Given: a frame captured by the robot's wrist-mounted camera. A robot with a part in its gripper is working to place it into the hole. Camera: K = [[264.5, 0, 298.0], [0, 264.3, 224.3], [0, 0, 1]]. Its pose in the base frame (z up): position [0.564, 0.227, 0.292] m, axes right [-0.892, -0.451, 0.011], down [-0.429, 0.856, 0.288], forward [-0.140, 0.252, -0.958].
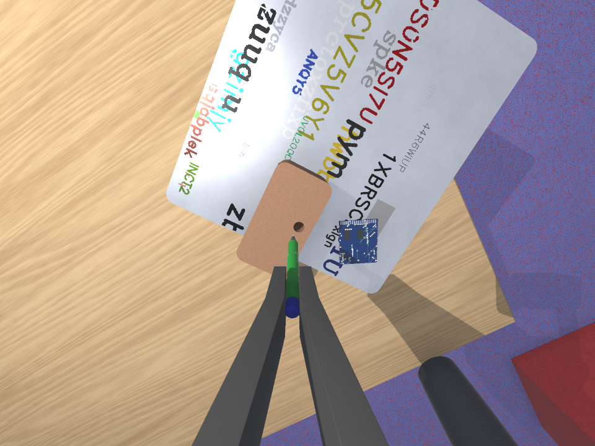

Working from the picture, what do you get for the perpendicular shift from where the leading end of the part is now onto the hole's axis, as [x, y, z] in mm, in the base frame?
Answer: [-4.1, -2.4, 0.0]
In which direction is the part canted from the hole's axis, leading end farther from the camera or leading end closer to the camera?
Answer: closer
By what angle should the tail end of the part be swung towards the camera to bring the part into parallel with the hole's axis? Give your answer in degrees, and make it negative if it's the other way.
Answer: 4.8
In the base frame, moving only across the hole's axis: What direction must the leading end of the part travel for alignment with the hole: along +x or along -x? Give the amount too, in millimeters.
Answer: -x, 4 mm
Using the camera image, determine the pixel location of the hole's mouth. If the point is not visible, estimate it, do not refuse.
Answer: (298, 227)
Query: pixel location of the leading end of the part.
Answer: (293, 234)
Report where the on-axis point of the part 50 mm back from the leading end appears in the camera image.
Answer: (292, 267)
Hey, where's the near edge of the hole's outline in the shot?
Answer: (298, 221)
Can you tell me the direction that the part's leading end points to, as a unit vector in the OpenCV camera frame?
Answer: [-0.01, -0.37, 0.93]
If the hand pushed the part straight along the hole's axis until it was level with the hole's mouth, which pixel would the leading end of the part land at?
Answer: (293, 227)
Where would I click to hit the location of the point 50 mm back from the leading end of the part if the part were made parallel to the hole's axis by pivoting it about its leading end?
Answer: (292, 261)
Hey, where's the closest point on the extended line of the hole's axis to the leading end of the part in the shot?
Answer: (299, 234)
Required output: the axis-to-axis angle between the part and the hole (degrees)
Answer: 4.8 deg
